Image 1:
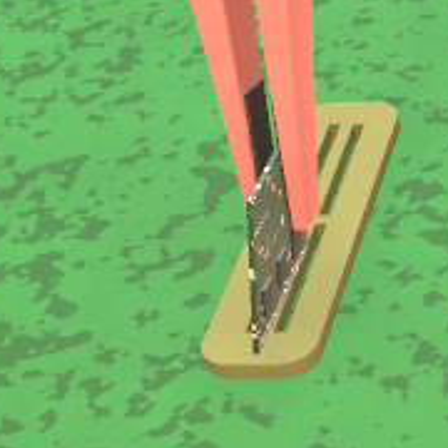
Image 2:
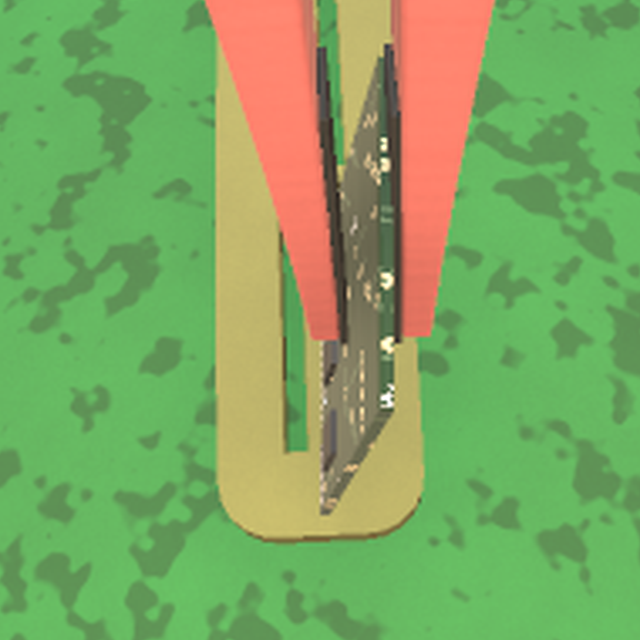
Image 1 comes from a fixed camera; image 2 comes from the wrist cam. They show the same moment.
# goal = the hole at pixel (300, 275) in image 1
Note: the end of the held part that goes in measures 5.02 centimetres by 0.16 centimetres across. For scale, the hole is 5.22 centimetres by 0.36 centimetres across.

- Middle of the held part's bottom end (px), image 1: [281, 300]
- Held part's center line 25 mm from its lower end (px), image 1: [279, 231]
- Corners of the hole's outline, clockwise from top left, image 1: [314, 223], [326, 223], [285, 331], [273, 331]
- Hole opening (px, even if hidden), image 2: [340, 307]
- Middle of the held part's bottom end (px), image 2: [326, 372]
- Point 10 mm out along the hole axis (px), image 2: [337, 281]
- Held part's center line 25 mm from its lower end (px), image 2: [349, 309]
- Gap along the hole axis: 0.4 mm
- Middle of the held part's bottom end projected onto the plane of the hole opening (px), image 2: [326, 372]
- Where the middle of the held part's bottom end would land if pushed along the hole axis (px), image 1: [281, 301]

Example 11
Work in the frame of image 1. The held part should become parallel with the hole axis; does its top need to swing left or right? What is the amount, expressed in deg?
10° left

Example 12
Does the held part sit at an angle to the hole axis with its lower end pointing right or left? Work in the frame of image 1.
Left

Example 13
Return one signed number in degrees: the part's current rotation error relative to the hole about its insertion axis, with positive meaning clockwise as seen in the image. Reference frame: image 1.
3

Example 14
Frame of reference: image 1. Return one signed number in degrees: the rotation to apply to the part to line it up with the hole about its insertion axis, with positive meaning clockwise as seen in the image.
-3

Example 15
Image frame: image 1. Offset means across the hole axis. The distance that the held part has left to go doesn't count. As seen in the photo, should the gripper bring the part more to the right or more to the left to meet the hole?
It should bring it more to the right.

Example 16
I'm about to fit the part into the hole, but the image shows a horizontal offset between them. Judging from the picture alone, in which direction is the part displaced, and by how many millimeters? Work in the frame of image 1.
Left, 7.2 mm.

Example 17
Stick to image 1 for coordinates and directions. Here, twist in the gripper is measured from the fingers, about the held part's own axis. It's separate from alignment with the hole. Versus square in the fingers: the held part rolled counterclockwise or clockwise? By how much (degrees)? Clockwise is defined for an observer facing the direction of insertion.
3° clockwise

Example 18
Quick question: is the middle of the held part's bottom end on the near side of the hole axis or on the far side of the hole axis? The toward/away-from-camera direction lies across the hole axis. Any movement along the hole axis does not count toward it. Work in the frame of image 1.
Near side

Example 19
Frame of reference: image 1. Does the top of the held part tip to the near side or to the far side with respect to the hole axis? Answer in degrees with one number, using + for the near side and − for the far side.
4

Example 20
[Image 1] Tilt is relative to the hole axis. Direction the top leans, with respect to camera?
Toward the camera.
